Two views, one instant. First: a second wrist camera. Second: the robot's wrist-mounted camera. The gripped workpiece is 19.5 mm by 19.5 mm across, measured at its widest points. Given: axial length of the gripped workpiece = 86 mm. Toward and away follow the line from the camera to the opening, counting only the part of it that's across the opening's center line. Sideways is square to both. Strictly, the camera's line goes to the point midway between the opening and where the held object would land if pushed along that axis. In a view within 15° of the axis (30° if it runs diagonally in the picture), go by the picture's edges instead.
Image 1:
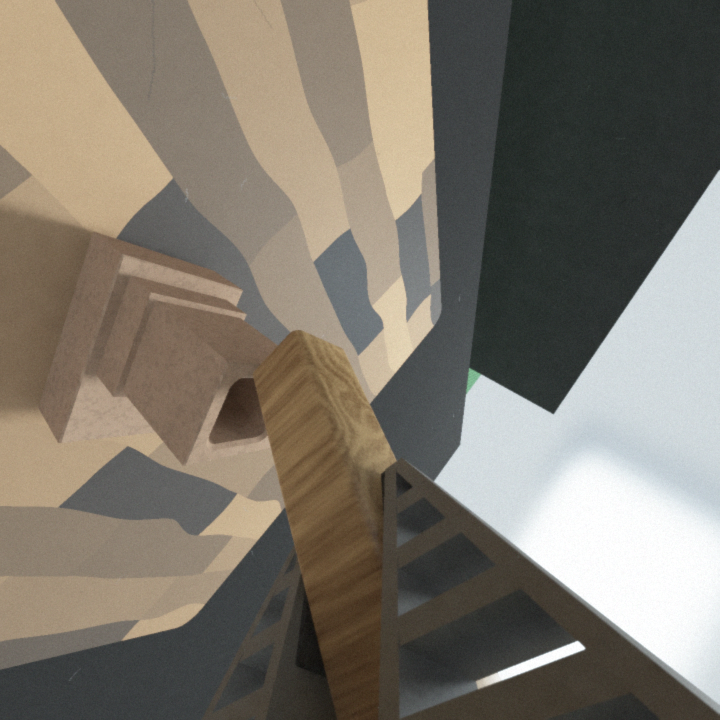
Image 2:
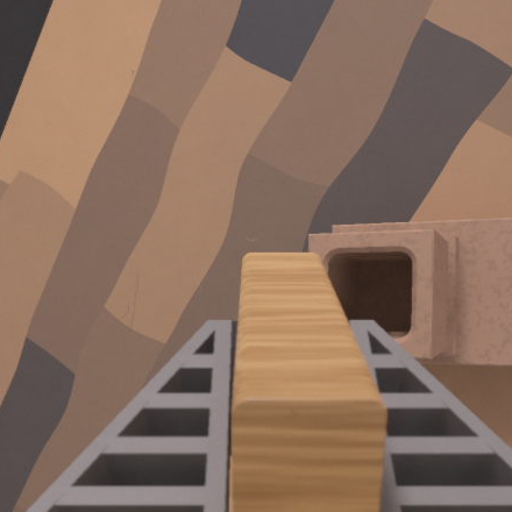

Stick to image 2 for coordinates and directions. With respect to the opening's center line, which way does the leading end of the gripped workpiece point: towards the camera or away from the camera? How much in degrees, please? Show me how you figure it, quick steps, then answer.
Leading end at (281, 290)
50 mm back along its center line: (292, 363)
If it were straight, that would be at (190, 286)
The difference has a component of 93.9 px towards the camera
At about 5.1 px/mm, that's 93.9 / 5.1 = 18.4 mm
Its back end leans asin(18.4 / 50) = 22° that way, so its leading end points away from the camera
Answer: away, 22 degrees
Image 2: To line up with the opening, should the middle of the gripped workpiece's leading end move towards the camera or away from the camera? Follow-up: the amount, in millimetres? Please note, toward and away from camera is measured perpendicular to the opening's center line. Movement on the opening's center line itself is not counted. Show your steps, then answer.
Image 2: leading end at (281, 290), opening at (367, 295)
Image 1: leading end at (300, 362), opening at (252, 412)
Let g be the gap along the axis, d the offset away from image 2's camera, and s the offset downward in image 2
s ≈ -0.1 mm
In image 2 it looks 21.6 mm out along the axis: 0.2 g + 0.98 d = 21.6
In image 1 it looks -0.3 mm out along the axis: 0.81 g - 0.3 d - 0.51 s = -0.3
Solving: g = 7.2 mm, d = 20.6 mm
Answer: towards, 20.6 mm
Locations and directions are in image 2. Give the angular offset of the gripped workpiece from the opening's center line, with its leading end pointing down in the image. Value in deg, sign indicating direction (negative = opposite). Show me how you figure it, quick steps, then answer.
Leading end at (281, 290)
50 mm back along its center line: (292, 363)
If it were straight, that would be at (190, 286)
The difference has a component of 72.1 px down in the image
At about 5.53 px/mm, that's 72.1 / 5.53 = 13.0 mm
Its back end leans asin(13.0 / 50) = 15° that way, so its leading end points up in the image
Answer: -15
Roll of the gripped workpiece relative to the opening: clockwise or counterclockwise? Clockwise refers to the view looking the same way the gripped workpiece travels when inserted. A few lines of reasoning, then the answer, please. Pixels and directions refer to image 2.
Across its leading end, its midline runs from (242, 290) to (319, 290)
Matched to the opening, that would run from (242, 292) to (319, 288)
So it's rolled about 3° clockwise
Answer: clockwise
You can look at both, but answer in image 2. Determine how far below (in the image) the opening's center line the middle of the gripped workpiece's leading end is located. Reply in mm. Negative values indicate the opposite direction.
-0.1
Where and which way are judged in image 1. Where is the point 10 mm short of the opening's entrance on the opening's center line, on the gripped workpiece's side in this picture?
(274, 432)
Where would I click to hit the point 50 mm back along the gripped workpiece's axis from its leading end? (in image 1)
(368, 553)
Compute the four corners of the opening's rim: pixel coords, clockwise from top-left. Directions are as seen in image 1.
(236, 380), (292, 381), (265, 438), (207, 448)
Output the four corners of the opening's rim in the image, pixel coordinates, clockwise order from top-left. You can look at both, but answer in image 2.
(326, 252), (412, 250), (410, 338), (325, 336)
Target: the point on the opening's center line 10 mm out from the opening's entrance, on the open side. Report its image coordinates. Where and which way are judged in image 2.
(359, 294)
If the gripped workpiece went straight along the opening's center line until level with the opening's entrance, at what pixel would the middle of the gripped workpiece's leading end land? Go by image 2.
(289, 290)
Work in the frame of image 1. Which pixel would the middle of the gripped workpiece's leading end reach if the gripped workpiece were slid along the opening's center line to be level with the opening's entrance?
(283, 350)
